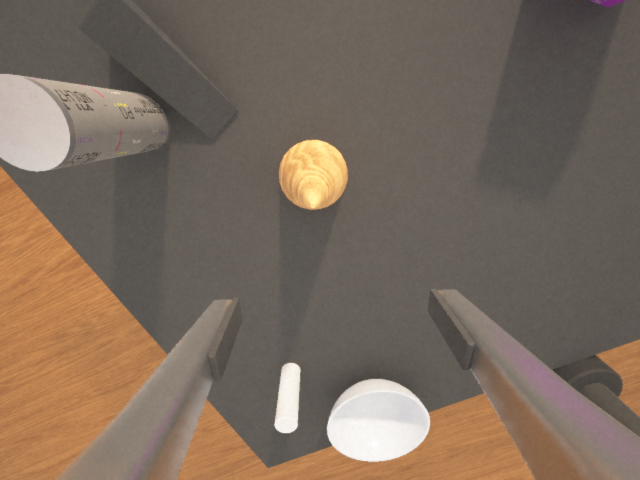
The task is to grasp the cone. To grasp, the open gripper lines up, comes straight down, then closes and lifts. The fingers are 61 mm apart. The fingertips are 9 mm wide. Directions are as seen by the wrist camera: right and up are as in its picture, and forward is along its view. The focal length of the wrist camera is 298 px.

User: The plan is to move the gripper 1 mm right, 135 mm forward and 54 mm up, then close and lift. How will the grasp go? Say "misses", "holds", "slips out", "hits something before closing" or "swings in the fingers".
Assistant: holds

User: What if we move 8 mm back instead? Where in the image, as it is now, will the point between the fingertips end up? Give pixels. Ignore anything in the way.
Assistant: [336, 310]

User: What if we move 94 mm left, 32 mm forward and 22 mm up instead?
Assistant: [114, 236]

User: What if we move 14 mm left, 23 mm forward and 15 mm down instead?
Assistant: [298, 329]

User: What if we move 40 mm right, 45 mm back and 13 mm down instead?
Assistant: [577, 432]

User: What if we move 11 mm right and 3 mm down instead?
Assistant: [368, 314]

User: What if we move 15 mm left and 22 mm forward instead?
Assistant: [294, 292]

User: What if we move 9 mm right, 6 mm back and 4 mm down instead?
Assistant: [365, 321]

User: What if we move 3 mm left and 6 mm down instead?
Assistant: [327, 323]
